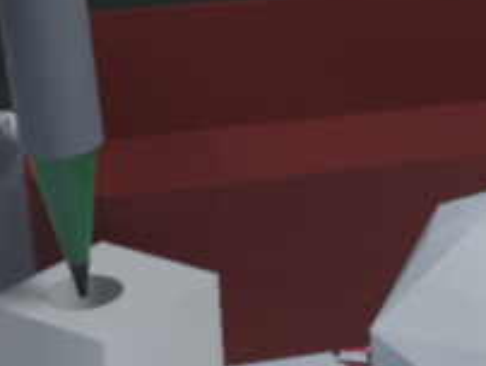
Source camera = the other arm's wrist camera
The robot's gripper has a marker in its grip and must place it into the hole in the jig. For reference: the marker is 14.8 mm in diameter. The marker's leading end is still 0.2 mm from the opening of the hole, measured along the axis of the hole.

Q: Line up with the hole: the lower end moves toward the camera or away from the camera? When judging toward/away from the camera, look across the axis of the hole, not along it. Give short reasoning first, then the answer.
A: Lower end at (83, 296), hole at (83, 292)
Gap along the axis ≈ 0.2 mm
Pushed straight in, it lands at (83, 297)
Its miss has a component of 4.9 px toward the camera
Scale that way ≈ 2.27 px/mm
Offset = 4.9 / 2.27 = 2.2 mm
Answer: Away
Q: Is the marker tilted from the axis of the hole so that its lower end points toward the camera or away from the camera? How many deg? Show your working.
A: If it were straight, the marker would be seen about 65° from end-on
It's seen about 62° from end-on
Its upper end leans 65 - 62 = 3° toward the camera, so its lower end points away from the camera
Answer: 3 degrees away
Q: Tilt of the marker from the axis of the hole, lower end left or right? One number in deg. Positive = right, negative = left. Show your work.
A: Lower end at (83, 296)
50 mm back along its center line: (47, 44)
If it were straight, that would be at (56, 39)
The difference has a component of 8.8 px left
At about 5.85 px/mm, that's 8.8 / 5.85 = 1.5 mm
Its upper end leans asin(1.5 / 50) = 2° that way, so its lower end points right
Answer: 2
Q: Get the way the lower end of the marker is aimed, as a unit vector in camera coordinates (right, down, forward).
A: [0.04, 0.91, 0.40]
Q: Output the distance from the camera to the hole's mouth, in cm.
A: 26.8 cm
